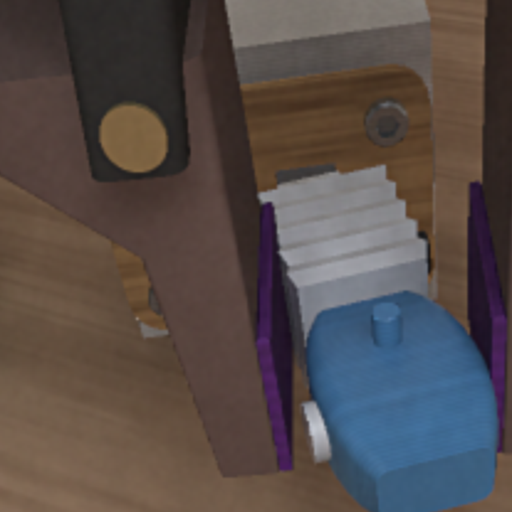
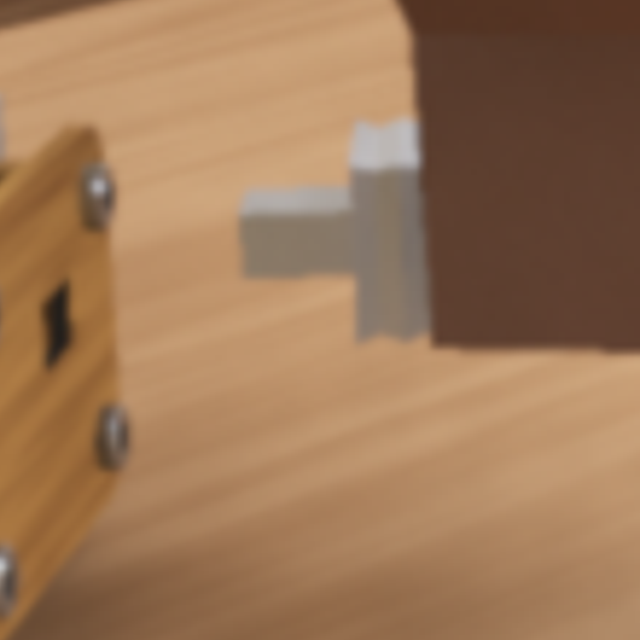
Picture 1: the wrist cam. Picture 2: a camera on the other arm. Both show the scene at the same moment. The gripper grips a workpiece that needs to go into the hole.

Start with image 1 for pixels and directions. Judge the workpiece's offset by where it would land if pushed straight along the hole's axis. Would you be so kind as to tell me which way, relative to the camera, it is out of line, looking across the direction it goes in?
Toward the camera
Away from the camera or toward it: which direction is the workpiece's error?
Toward the camera.
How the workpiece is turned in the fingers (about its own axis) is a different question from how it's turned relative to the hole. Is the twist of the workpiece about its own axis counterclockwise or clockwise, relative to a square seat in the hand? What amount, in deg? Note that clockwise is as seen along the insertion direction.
0°
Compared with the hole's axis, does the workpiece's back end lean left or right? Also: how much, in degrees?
Right, 9°
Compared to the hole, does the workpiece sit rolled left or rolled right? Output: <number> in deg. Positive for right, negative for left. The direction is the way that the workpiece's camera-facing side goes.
0
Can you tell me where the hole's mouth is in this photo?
[307, 187]
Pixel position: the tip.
[310, 198]
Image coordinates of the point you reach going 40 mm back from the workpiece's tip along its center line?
[411, 428]
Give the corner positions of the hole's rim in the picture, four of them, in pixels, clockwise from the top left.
[275, 171], [335, 162], [339, 204], [281, 212]
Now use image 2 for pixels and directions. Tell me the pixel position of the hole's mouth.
[57, 325]
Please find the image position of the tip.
[242, 234]
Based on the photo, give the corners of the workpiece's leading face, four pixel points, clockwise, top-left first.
[244, 189], [247, 253], [241, 280], [238, 214]
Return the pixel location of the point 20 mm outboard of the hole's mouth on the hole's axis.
[317, 326]
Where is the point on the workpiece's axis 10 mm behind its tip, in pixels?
[377, 229]
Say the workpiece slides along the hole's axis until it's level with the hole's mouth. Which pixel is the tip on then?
[51, 234]
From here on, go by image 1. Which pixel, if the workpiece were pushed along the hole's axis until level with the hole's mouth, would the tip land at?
[302, 132]
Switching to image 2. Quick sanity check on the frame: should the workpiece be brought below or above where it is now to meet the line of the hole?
Below
